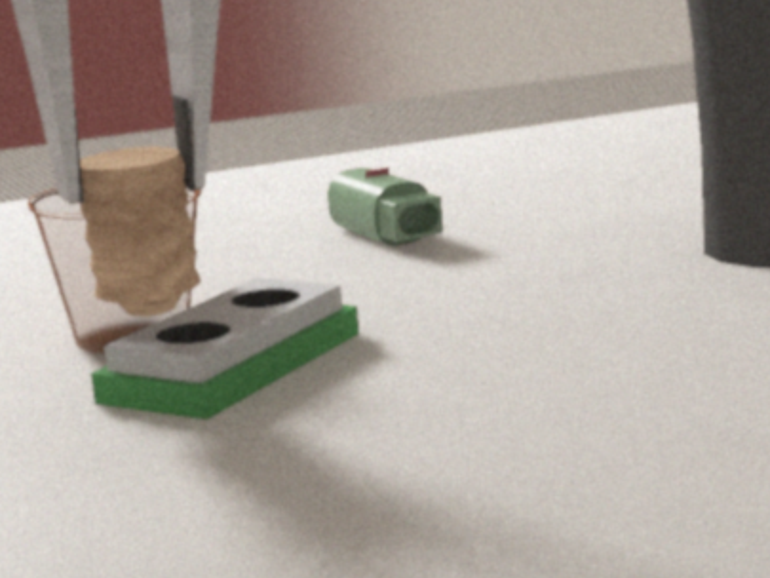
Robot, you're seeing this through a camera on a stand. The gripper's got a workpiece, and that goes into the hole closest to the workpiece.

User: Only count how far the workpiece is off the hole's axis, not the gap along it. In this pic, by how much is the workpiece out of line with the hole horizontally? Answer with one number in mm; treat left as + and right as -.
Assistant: +14.8 mm
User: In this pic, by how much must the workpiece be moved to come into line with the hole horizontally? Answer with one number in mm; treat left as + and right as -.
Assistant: -14.8 mm
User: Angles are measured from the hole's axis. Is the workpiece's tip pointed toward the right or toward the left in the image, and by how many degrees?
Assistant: Toward the right, 2°
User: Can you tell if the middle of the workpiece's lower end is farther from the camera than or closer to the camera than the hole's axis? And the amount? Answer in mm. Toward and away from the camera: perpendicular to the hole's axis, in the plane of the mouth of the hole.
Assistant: Unclear from this view: probably between 12.0 mm closer and 0.0 mm. I'd look again from closer, or from another side.
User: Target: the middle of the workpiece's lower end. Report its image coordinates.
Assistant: (151, 309)
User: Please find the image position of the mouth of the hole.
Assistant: (193, 332)
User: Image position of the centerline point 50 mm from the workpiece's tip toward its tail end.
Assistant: (132, 185)
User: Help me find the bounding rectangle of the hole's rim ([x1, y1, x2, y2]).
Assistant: [156, 321, 229, 343]
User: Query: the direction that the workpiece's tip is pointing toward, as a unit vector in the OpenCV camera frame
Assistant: [0.07, 0.94, 0.33]
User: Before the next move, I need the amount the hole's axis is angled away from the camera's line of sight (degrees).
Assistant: 73°
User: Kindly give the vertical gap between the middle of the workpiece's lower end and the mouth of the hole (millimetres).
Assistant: 12.6 mm
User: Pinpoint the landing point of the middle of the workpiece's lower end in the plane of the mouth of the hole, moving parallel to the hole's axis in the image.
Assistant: (155, 339)
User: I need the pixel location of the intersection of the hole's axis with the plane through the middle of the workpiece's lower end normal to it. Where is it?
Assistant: (189, 302)
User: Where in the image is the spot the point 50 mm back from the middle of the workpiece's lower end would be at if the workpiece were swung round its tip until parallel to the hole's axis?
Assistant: (137, 184)
